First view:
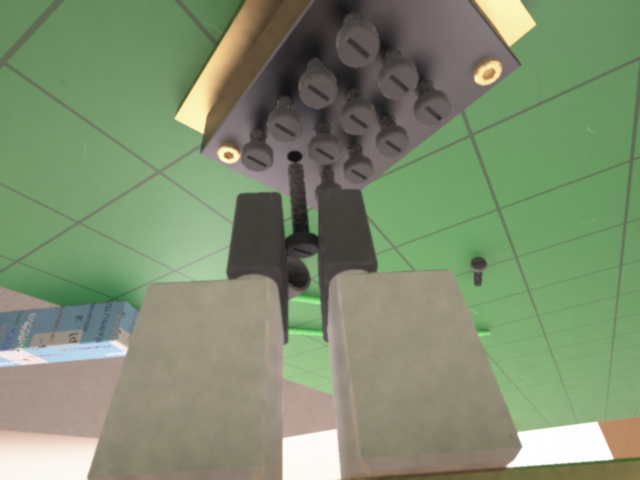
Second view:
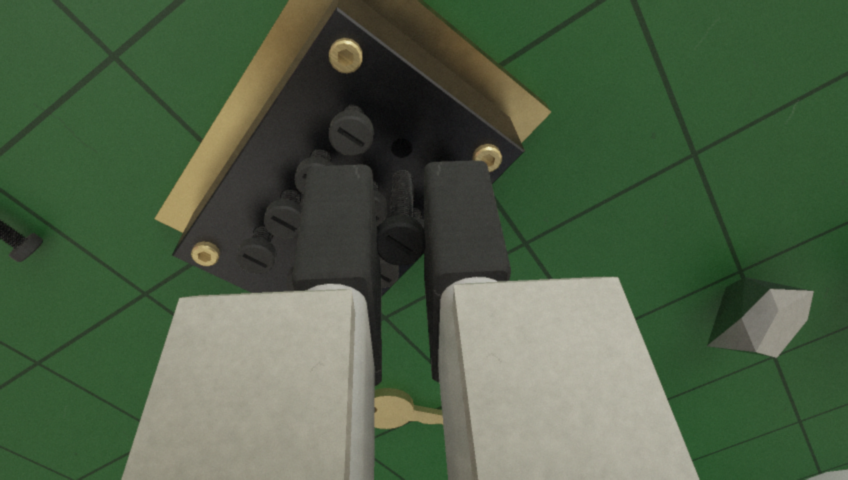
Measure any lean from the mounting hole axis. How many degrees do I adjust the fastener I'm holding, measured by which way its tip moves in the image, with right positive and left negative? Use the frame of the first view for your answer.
2°
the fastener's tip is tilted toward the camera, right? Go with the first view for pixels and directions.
yes
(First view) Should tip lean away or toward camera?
away
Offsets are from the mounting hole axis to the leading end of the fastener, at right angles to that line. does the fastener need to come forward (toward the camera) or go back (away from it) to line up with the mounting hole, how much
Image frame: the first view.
back, 3 mm
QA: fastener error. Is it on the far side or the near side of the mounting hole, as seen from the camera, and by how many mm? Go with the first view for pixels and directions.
Near side, 3 mm
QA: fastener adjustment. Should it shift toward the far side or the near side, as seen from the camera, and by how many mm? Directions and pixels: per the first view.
Far side, 3 mm
